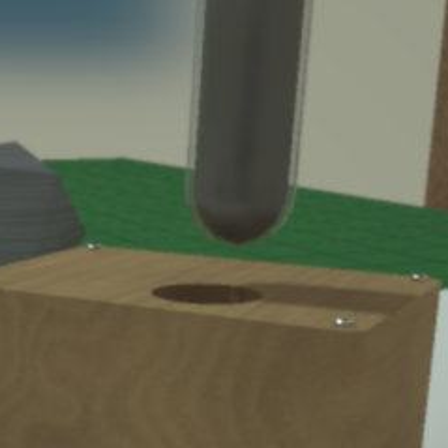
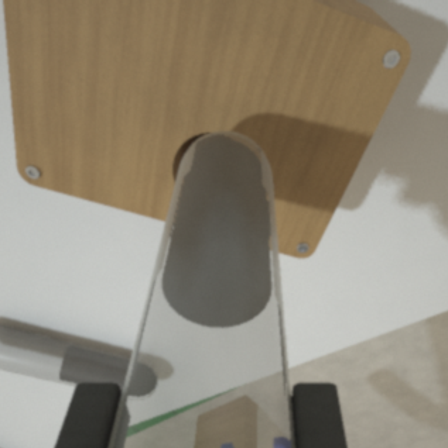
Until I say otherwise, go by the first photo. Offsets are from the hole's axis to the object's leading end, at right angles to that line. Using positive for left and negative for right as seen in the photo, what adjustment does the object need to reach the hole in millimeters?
+7 mm

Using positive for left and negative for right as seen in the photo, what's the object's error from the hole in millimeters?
-7 mm

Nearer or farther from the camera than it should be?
farther
